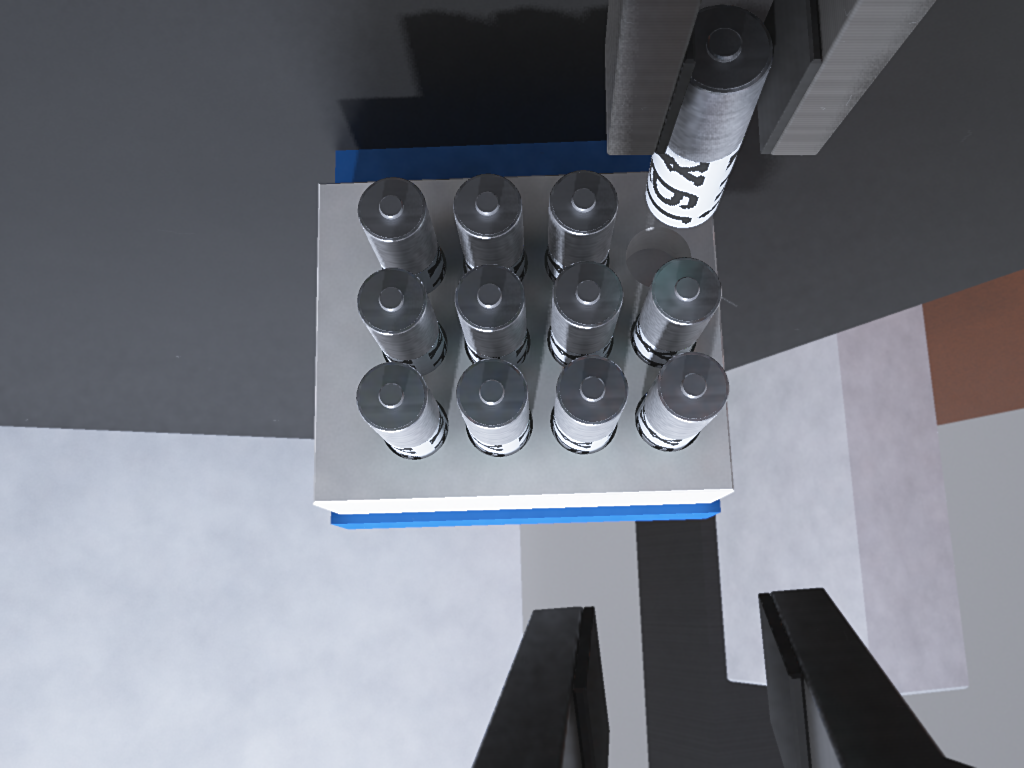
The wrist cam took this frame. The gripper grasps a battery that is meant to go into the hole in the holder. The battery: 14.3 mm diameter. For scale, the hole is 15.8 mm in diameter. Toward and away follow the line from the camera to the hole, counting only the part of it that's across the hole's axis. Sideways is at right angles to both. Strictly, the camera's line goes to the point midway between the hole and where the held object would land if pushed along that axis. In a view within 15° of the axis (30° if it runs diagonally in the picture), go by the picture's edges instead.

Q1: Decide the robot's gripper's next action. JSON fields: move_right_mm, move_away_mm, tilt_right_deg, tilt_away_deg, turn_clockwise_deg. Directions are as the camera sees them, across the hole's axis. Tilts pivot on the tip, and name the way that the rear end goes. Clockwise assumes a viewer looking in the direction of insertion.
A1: {"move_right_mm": -0.1, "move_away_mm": 3.3, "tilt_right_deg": 2, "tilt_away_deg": 1, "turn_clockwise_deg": 0}
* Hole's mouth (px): (658, 257)
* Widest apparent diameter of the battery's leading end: 74 px
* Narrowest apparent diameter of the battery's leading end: 68 px
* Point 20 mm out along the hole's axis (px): (669, 226)
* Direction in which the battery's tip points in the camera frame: [0.06, 0.21, 0.98]
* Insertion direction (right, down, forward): [0.02, 0.21, 0.98]
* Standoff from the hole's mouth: 45 mm
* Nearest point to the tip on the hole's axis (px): (687, 178)
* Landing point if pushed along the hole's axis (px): (654, 270)
